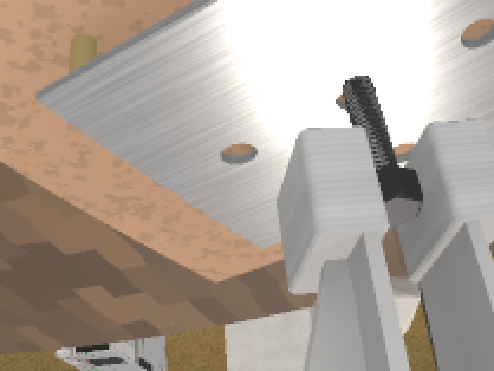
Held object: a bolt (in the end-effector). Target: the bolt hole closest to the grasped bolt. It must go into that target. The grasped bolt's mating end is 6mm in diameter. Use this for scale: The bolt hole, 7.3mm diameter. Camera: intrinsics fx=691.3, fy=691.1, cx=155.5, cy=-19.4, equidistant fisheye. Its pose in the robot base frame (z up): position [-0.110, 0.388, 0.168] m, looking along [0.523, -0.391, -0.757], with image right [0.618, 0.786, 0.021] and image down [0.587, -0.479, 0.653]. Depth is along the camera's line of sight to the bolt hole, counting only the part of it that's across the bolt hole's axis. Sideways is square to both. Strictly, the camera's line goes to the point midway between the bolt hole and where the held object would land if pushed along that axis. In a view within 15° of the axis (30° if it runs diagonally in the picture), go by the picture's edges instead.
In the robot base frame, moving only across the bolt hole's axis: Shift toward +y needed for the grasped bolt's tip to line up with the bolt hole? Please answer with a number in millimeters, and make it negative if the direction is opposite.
-2.1

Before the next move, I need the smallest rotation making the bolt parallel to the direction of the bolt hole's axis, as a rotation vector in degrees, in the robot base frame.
[1, 2, 0]

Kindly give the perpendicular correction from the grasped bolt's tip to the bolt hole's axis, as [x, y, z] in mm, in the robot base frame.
[3.6, -2.1, 0.0]

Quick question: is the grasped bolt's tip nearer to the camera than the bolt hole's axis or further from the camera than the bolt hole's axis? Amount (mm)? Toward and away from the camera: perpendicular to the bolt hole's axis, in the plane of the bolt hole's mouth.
4.0 mm nearer

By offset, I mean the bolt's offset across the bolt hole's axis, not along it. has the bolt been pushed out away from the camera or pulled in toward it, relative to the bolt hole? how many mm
pulled in toward the camera, 4.0 mm
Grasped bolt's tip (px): (357, 85)
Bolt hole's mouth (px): (354, 98)
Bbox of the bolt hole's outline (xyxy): [335, 85, 374, 111]
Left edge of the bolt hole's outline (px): (336, 104)
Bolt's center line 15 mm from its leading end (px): (376, 151)
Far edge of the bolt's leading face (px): (360, 95)
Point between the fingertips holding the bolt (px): (377, 163)
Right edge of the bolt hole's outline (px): (373, 93)
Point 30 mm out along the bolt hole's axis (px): (392, 244)

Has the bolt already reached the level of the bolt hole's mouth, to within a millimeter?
Yes
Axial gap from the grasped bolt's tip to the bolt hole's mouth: 0.3 mm
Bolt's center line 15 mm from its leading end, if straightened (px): (376, 154)
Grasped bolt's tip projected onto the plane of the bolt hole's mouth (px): (356, 84)
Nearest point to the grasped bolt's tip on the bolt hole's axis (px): (355, 99)
